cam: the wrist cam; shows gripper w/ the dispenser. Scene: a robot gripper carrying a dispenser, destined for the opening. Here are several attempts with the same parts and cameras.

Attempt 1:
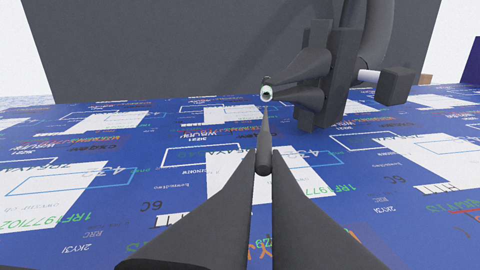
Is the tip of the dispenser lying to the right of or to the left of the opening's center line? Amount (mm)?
0 mm
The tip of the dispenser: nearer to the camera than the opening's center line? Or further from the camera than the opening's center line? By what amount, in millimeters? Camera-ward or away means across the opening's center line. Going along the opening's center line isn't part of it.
0 mm
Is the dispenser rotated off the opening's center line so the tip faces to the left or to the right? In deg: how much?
0°
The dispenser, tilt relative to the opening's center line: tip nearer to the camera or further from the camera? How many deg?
0°
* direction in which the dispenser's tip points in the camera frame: [0.13, -0.47, 0.87]

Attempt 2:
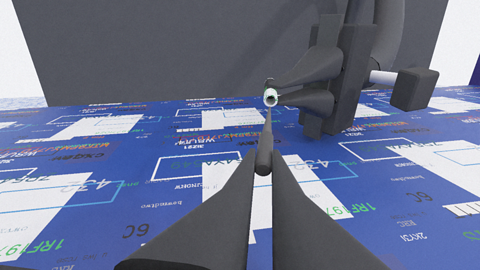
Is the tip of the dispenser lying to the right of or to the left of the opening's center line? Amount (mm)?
left, 1 mm
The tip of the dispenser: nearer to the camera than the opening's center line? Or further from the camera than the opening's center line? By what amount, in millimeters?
further, 5 mm
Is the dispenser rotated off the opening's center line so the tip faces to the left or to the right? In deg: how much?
right, 2°
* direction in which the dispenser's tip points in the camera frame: [0.17, -0.46, 0.87]

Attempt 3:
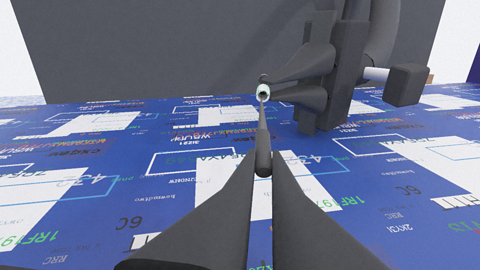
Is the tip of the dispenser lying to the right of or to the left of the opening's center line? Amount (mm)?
left, 1 mm
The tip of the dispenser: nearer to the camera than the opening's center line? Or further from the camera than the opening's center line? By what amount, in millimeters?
further, 1 mm
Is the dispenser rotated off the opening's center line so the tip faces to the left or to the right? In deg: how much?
left, 3°
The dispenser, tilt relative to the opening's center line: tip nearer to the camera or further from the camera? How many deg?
nearer, 4°
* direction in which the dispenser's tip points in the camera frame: [0.08, -0.54, 0.84]

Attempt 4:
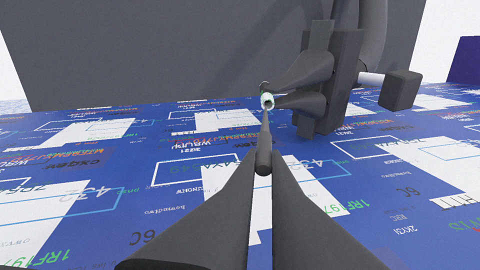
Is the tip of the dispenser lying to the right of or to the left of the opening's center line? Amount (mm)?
left, 2 mm
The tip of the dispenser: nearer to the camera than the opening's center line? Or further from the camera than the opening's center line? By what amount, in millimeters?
nearer, 1 mm
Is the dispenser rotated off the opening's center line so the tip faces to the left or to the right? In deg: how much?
right, 3°
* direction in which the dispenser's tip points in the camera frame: [0.13, -0.47, 0.87]

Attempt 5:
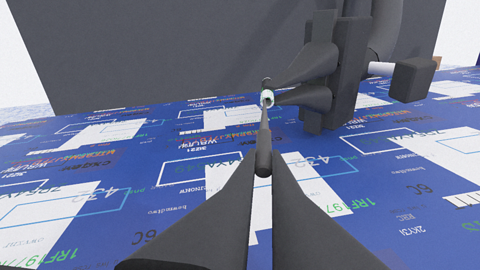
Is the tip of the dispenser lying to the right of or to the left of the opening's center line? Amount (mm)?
left, 2 mm
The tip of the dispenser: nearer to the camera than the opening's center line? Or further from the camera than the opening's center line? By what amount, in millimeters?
nearer, 4 mm
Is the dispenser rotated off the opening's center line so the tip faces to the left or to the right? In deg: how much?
0°
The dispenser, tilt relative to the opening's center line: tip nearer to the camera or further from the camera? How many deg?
nearer, 3°
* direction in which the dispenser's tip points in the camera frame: [0.12, -0.54, 0.83]

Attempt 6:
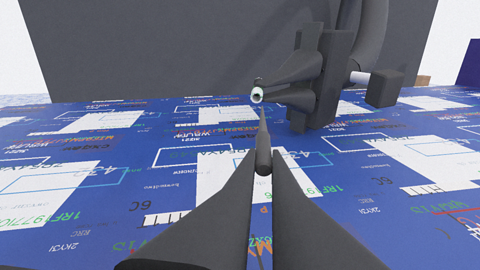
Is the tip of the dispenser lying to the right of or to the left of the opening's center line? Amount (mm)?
right, 6 mm
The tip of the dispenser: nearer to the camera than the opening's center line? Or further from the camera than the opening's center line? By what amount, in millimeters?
nearer, 2 mm
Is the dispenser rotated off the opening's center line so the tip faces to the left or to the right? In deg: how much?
left, 2°
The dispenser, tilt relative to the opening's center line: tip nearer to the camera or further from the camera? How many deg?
0°
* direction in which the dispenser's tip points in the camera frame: [0.10, -0.47, 0.88]

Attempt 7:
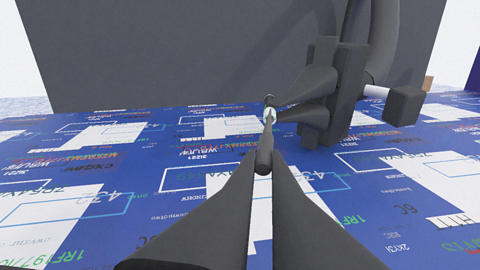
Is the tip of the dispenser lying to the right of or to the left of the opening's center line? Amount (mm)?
right, 1 mm
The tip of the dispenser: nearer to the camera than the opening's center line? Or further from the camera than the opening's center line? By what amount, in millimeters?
nearer, 13 mm
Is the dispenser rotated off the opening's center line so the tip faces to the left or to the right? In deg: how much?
right, 3°
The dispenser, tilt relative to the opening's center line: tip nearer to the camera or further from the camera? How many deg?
further, 2°
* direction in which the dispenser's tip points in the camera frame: [0.18, -0.44, 0.88]
